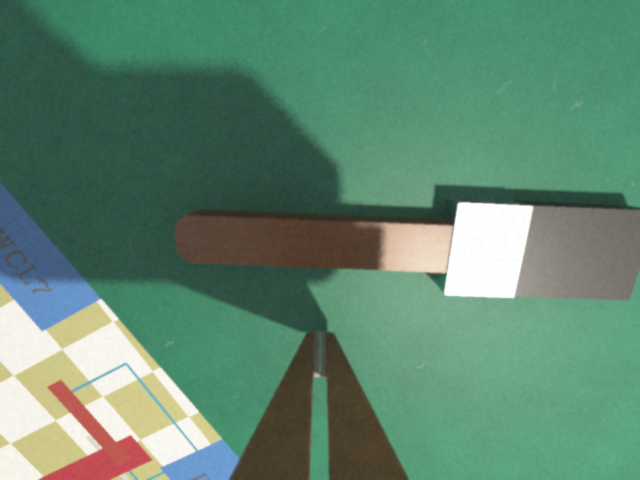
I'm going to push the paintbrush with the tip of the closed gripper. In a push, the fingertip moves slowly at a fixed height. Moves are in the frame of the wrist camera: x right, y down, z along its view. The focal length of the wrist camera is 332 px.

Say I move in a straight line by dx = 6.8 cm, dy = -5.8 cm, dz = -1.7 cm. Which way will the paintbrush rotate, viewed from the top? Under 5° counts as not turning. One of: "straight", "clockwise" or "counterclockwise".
straight

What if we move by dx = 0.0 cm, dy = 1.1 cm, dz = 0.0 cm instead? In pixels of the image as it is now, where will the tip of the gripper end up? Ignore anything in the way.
(320, 363)

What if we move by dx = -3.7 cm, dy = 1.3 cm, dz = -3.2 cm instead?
(205, 407)
